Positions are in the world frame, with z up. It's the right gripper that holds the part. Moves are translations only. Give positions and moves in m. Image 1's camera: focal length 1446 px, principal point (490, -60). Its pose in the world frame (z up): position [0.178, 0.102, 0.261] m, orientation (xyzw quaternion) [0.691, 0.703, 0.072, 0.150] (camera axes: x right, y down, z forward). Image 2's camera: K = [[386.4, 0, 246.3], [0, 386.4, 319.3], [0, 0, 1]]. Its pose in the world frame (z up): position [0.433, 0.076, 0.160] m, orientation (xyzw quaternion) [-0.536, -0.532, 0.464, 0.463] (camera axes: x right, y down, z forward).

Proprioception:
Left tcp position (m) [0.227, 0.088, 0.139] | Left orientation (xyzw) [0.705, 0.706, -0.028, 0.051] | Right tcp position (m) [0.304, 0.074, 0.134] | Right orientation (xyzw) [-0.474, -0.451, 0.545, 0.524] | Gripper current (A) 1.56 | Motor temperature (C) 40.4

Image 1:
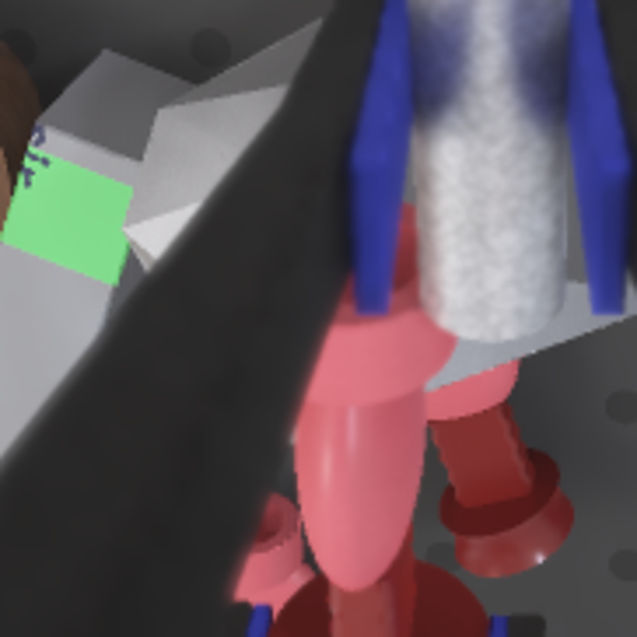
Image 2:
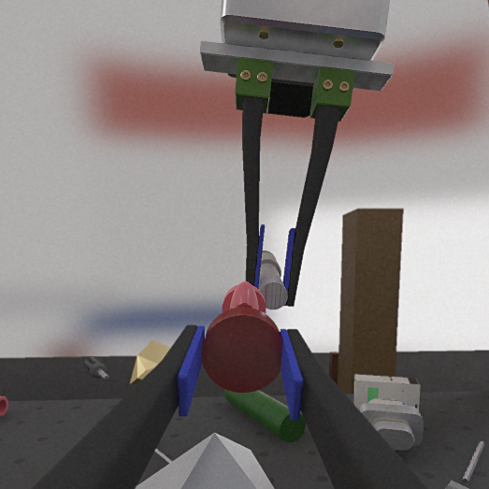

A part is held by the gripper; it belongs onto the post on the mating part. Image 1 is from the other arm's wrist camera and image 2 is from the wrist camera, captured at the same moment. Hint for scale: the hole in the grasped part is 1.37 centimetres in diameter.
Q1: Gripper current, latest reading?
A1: 1.56 A

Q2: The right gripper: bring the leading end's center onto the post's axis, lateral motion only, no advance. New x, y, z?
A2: [0.305, 0.088, 0.138]
